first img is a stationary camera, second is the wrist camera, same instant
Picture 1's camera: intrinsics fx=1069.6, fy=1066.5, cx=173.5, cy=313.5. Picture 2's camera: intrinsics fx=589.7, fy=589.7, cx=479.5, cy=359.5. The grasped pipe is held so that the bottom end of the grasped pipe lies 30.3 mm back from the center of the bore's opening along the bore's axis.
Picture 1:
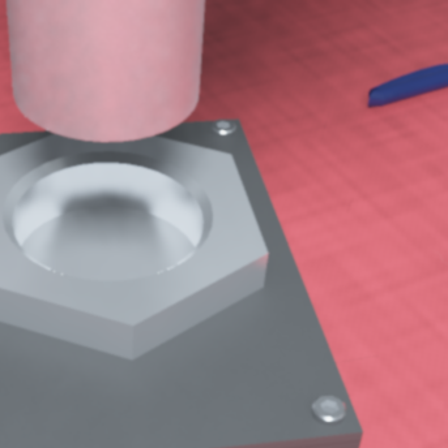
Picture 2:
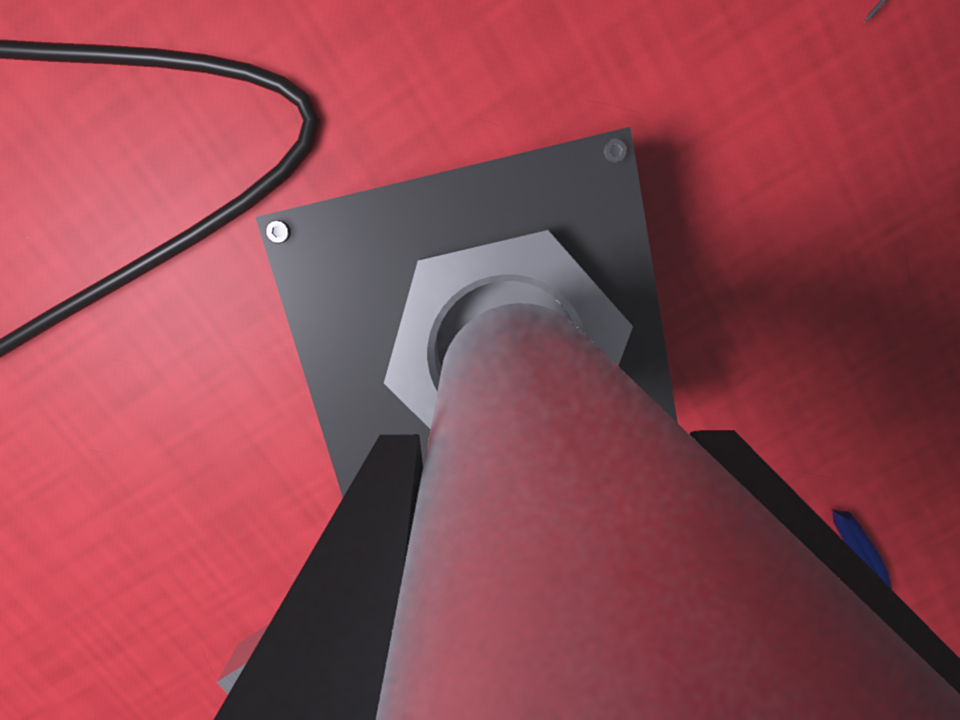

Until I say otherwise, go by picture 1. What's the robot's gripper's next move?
It's lined up and straight, so slide it straight in.
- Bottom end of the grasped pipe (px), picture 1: [106, 89]
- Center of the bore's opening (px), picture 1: [108, 211]
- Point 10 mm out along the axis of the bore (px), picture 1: [108, 174]
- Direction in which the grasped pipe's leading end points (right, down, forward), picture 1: [-0.04, 0.73, 0.68]
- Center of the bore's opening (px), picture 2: [507, 355]
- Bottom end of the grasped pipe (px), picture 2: [519, 381]
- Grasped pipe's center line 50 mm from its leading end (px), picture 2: [546, 465]
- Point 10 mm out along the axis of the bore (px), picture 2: [509, 363]
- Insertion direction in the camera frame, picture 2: [-0.02, -0.23, 0.97]
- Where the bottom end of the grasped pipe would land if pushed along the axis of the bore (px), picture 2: [510, 353]
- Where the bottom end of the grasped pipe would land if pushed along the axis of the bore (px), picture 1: [106, 208]
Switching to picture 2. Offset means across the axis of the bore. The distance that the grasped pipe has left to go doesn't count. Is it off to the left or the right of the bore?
right
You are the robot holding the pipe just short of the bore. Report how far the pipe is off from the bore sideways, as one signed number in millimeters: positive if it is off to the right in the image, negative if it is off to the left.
+1.0 mm
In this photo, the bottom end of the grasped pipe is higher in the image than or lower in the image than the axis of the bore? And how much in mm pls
Higher, 0.6 mm
